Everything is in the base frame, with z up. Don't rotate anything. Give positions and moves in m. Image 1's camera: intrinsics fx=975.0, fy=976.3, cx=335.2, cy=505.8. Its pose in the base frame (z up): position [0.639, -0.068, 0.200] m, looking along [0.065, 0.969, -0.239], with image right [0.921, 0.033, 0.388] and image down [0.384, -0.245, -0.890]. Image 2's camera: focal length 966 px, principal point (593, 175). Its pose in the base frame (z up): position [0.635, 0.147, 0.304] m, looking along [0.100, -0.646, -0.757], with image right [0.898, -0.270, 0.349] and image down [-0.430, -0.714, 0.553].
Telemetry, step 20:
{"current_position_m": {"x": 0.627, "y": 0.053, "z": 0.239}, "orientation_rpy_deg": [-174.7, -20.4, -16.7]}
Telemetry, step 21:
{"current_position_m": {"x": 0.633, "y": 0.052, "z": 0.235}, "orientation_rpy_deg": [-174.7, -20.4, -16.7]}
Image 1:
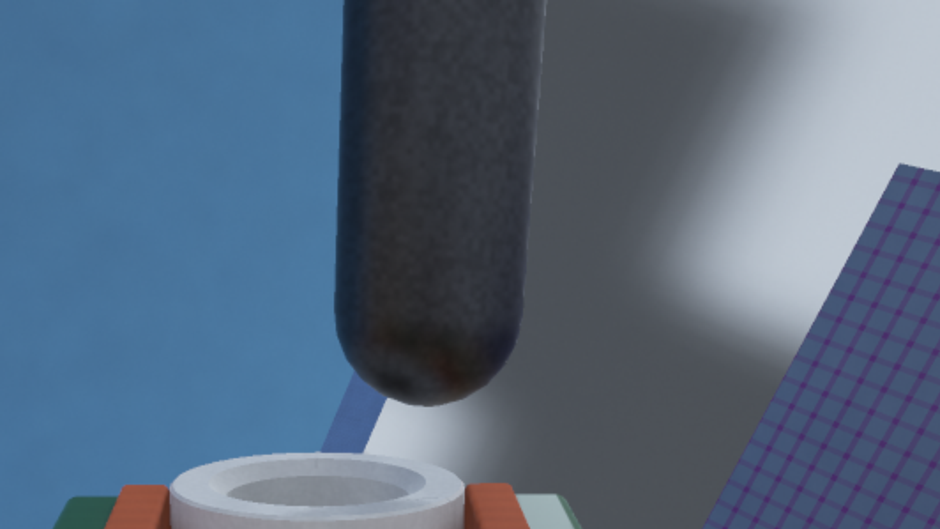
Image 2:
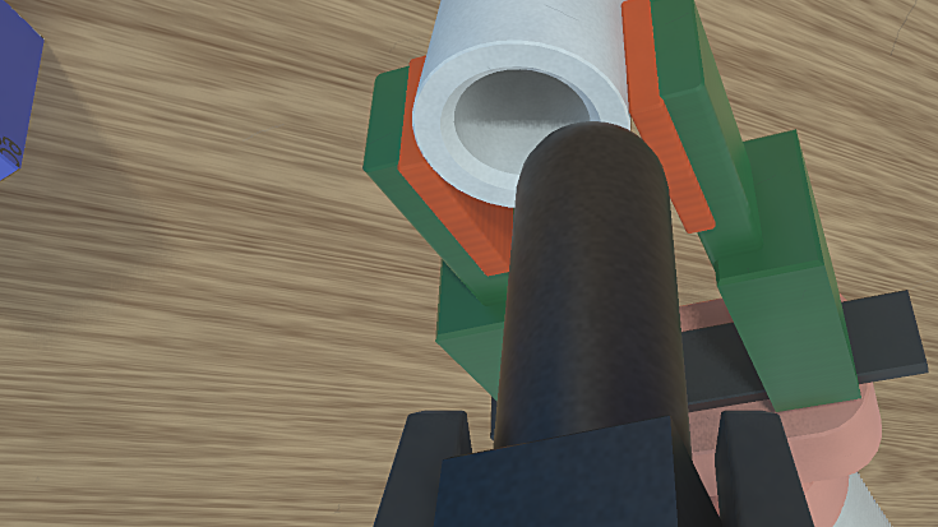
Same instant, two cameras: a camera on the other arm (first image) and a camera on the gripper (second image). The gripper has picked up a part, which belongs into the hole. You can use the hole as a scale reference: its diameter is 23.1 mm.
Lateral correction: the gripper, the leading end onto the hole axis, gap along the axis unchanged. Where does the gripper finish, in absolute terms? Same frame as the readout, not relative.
{"x": 0.621, "y": 0.051, "z": 0.230}
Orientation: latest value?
[-174.7, -20.4, -16.7]
